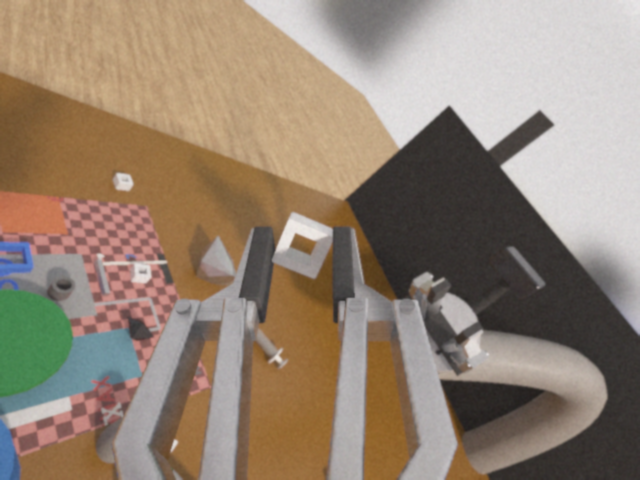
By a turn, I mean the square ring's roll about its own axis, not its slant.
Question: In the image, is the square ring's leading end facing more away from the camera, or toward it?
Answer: Away

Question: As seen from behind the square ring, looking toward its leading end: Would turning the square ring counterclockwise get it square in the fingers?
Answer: Yes
